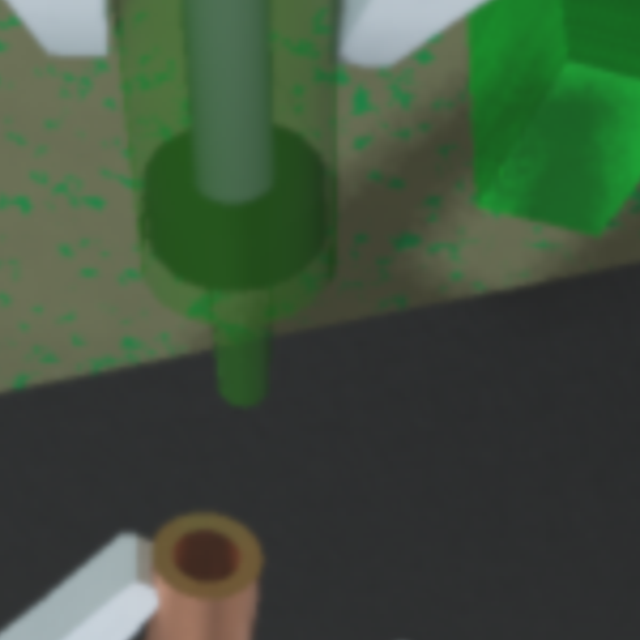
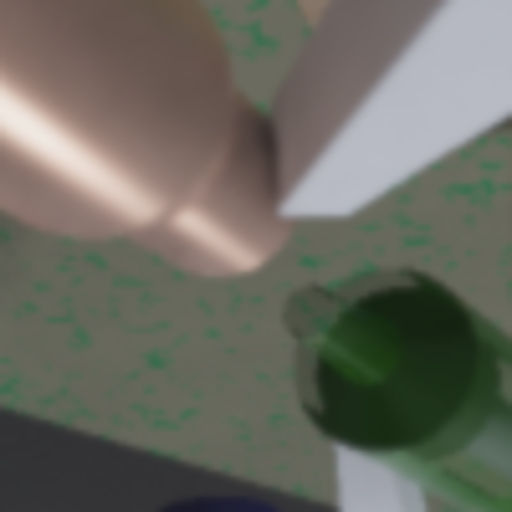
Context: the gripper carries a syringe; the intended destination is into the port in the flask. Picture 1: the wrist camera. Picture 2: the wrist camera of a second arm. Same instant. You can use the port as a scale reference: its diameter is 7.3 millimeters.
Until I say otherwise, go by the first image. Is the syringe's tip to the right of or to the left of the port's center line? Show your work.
Tip at [244, 388], port at [206, 555]
Gap along the axis ≈ 26.9 mm
Pushed straight in, it lands at [225, 579]
Its miss has a component of 21.1 px right
Scale that way ≈ 9.58 px/mm
Offset = 21.1 / 9.58 = 2.2 mm
Answer: Right
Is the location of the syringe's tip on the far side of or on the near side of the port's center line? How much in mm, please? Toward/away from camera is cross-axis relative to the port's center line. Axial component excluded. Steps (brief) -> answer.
The first image: tip at [244, 388], port at [206, 555]
The second image: tip at [308, 311], port at [221, 192]
Let g be the gap along the axis, d the offset away from the first image's camera, and s the offset to the right in the first image
s ≈ 2.2 mm
In the first image it looks 15.5 mm out along the axis: 0.66 g + 0.75 d - 0.01 s = 15.5
In the second image it looks 11.4 mm out along the axis: 0.4 g - 0.68 d - 0.62 s = 11.4
Solving: g = 26.9 mm, d = -3.0 mm
Answer: Near side, 3.0 mm
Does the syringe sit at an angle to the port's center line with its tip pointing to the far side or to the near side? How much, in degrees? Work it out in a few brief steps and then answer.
Tip at [244, 388]
30 mm back along its center line: [232, 136]
If it were straight, that would be at [272, 118]
The difference has a component of 19.2 px to the near side
At about 6.65 px/mm, that's 19.2 / 6.65 = 2.9 mm
Its tail end leans asin(2.9 / 30) = 6° that way, so its tip points to the far side
Answer: Far side, 6°
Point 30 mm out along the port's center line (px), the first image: [225, 340]
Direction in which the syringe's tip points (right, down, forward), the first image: [0.08, 0.76, 0.64]
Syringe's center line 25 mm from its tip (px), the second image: [415, 380]
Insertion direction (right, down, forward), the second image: [-0.47, -0.17, -0.86]
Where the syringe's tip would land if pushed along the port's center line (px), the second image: [196, 240]
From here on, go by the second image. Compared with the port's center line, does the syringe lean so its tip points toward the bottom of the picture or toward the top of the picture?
Up
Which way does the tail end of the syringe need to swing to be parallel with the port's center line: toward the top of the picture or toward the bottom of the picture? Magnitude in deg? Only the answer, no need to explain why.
Up, 5°
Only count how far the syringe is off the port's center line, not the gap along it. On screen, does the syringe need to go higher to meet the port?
Yes
